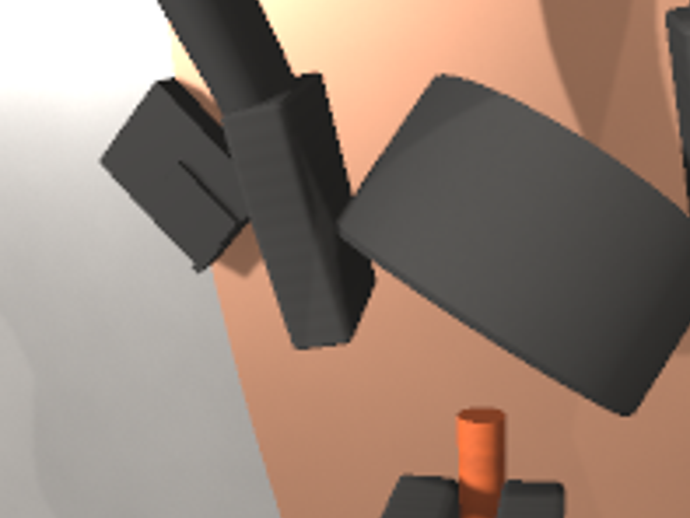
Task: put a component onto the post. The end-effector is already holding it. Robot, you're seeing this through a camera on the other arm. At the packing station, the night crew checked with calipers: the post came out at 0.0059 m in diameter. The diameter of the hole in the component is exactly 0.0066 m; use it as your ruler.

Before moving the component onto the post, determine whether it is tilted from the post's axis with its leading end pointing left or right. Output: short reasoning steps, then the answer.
Leading end at (480, 324)
20 mm back along its center line: (573, 180)
If it were straight, that would be at (483, 150)
The difference has a component of 92.7 px right
At about 8.68 px/mm, that's 92.7 / 8.68 = 10.7 mm
Its tail end leans asin(10.7 / 20) = 32° that way, so its leading end points left
Answer: left

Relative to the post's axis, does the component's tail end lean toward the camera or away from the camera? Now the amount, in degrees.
away, 10°
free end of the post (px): (482, 415)
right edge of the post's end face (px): (506, 415)
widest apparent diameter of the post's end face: 49 px
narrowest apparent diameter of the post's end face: 16 px
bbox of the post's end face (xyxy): [457, 407, 506, 423]
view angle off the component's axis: 88°
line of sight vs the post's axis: 71°
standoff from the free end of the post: 11.5 mm
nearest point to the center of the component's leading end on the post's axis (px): (482, 322)
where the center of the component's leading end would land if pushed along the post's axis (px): (480, 418)
